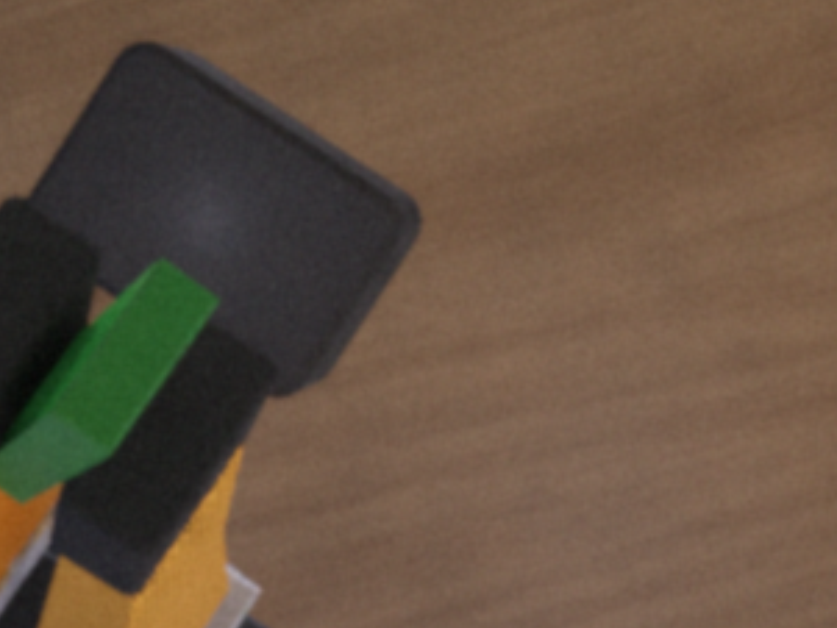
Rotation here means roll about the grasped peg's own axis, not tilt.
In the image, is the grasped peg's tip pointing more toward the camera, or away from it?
Toward
